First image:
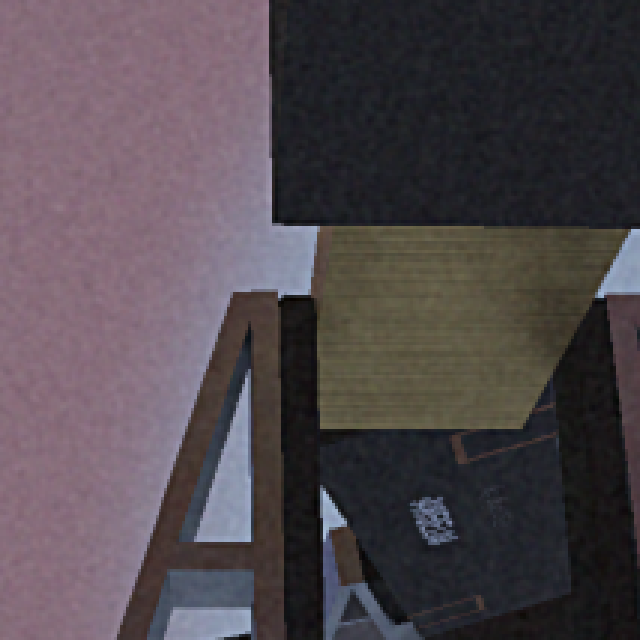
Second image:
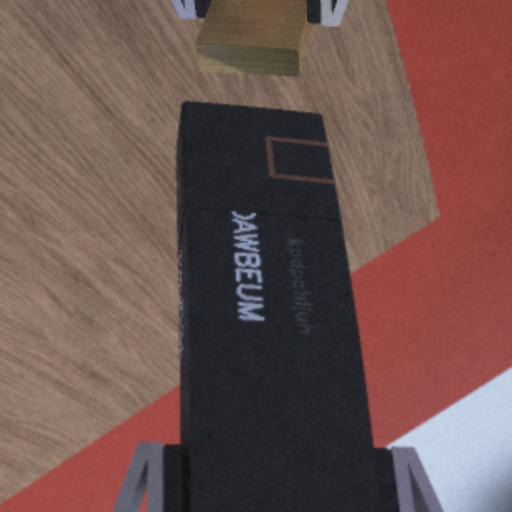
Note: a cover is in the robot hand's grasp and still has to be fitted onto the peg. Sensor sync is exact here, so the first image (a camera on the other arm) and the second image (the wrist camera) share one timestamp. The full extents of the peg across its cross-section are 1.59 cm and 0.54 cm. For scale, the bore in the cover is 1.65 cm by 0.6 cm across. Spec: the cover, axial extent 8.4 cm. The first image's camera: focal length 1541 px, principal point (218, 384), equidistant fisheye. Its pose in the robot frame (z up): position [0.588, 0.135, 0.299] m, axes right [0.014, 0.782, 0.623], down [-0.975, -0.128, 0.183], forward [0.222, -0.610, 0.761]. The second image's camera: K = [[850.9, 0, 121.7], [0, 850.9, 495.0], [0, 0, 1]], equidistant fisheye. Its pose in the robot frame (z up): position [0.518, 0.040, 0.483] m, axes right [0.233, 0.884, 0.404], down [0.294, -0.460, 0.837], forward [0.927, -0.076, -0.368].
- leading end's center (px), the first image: (407, 352)
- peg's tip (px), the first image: (411, 393)
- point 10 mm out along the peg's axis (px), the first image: (396, 437)
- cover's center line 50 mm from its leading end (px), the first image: (464, 512)
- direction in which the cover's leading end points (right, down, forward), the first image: [-0.24, -0.33, -0.91]
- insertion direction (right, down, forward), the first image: [0.00, -0.35, -0.94]
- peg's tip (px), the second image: (247, 60)
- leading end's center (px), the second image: (248, 131)
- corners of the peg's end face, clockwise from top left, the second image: (195, 44), (298, 49), (299, 77), (199, 71)
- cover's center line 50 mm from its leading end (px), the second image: (272, 415)
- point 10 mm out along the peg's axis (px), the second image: (236, 99)
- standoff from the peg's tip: 9.3 mm
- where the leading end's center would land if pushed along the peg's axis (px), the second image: (258, 94)
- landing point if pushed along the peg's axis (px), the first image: (422, 305)

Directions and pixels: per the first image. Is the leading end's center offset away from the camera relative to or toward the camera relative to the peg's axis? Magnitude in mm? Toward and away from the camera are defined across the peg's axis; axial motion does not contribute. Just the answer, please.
away, 6.9 mm

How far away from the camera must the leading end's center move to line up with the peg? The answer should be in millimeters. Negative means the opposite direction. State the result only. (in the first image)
-6.9

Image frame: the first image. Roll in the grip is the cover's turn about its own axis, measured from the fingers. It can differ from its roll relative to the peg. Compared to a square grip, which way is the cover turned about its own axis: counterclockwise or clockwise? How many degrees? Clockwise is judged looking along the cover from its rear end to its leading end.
clockwise, 4°

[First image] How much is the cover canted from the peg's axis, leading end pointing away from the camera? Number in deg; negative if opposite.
-5

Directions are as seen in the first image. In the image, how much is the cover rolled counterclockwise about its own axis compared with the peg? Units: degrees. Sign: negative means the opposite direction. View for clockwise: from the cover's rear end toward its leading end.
-13

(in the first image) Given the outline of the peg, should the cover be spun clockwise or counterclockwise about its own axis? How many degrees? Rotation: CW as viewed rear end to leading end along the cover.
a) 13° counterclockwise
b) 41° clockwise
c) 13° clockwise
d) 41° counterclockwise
a

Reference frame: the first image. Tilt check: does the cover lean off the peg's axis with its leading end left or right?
left

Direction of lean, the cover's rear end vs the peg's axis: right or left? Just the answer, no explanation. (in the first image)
right

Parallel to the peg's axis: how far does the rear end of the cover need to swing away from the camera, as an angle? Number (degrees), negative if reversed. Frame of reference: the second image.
3
